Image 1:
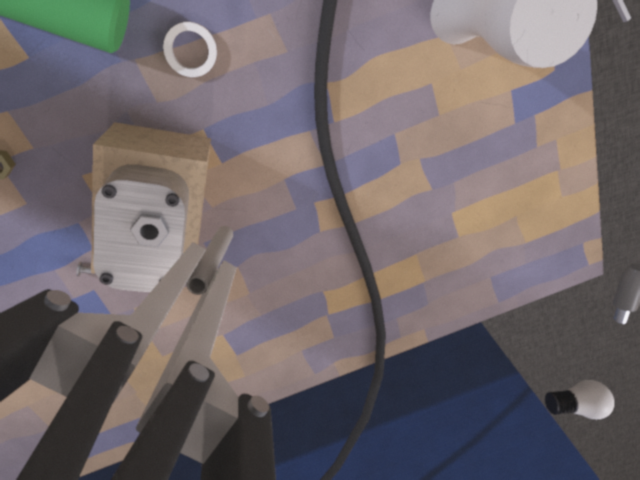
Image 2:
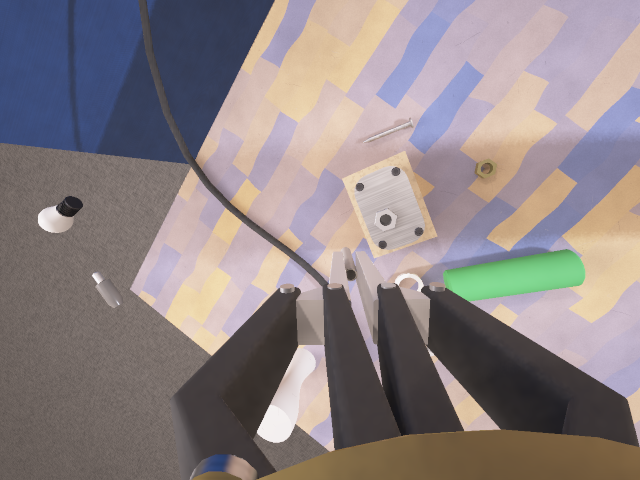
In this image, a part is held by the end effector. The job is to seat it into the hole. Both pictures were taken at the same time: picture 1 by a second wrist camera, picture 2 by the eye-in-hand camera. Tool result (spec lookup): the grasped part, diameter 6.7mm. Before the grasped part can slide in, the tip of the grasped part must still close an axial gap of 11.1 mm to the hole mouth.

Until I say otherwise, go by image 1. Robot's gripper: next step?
Tilt the part's rear end 10 degrees right and 4 degrees away from the camera, pivoting on its tip. Move the part 0.0295 m left and 0.0115 m away from the camera. Then guide it straight in.
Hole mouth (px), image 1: x=149, y=232
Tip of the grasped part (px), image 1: x=224, y=233
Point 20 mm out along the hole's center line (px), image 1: x=140, y=255
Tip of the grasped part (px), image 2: x=345, y=252
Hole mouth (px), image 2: x=385, y=220
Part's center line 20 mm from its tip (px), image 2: x=347, y=260
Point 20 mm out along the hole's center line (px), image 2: x=385, y=223
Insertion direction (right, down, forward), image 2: [0.23, -0.18, 0.96]
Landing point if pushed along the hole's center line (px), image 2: x=347, y=248
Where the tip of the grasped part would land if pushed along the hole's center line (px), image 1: x=225, y=222
